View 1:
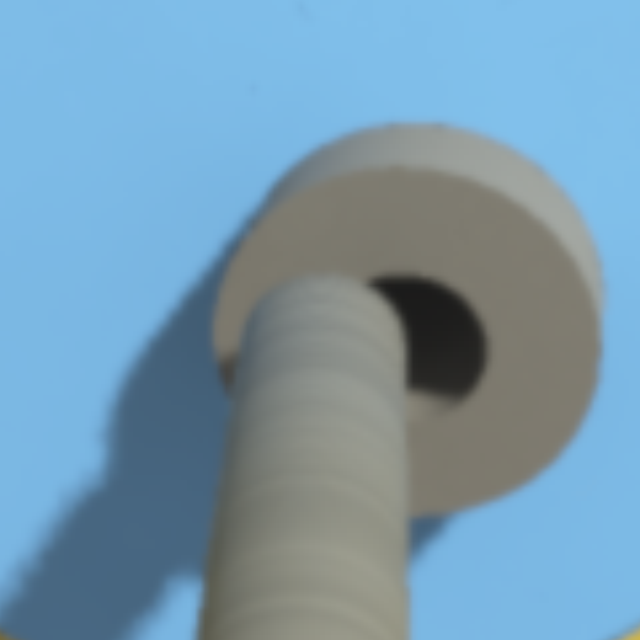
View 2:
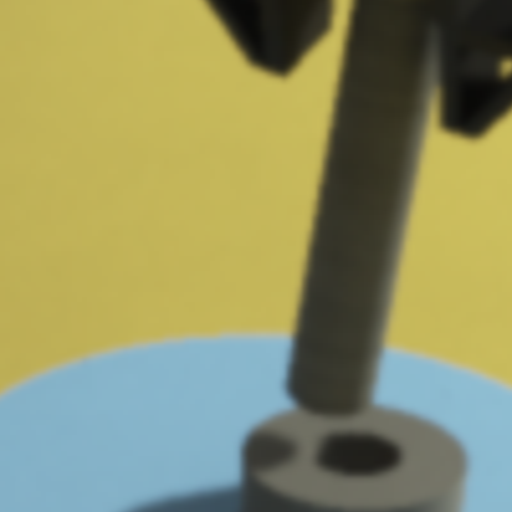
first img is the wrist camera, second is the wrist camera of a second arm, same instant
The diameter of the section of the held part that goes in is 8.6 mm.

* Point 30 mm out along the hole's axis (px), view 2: [375, 150]
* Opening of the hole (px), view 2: [355, 453]
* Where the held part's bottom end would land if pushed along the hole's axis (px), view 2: [326, 435]
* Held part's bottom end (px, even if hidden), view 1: [322, 345]
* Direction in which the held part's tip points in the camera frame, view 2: [-0.15, 0.79, 0.59]
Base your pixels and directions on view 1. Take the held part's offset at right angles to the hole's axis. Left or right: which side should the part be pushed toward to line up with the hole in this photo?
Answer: right
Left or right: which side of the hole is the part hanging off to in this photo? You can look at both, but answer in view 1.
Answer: left
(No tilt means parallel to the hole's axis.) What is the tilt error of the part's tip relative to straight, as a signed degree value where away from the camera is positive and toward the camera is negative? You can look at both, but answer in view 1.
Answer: +2°
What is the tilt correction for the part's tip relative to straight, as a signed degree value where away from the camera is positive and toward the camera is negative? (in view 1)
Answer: -2°
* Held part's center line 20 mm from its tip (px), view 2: [364, 204]
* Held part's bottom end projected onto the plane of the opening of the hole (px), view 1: [333, 314]
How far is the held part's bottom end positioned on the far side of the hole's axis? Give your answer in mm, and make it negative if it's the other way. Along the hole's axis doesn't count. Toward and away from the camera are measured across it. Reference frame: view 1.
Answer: -0.7
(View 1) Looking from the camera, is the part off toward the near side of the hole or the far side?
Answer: Near side
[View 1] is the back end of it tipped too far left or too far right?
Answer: right
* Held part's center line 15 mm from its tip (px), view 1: [313, 481]
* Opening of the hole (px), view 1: [406, 348]
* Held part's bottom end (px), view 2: [328, 397]
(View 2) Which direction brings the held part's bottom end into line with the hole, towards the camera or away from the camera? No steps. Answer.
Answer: Towards
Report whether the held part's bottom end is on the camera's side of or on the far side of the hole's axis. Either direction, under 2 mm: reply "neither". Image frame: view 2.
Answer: Far side
